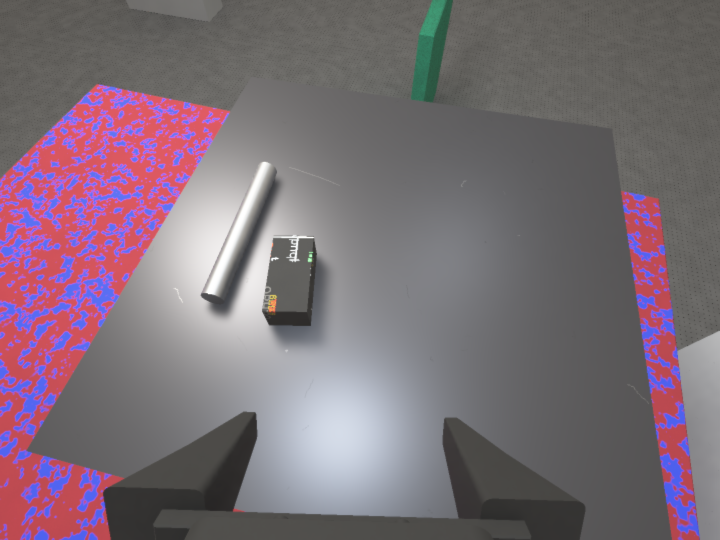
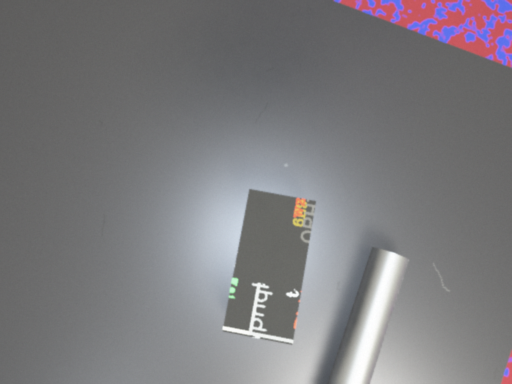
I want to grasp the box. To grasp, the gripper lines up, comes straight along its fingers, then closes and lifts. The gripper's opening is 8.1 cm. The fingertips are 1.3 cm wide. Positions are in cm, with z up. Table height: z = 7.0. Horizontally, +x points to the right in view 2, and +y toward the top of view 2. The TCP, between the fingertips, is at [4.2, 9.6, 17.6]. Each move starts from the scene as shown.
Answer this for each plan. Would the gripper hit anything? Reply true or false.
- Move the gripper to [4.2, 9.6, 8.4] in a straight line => false
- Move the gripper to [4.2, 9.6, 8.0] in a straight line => false
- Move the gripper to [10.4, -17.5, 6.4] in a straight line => true
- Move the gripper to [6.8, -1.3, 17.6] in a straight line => false
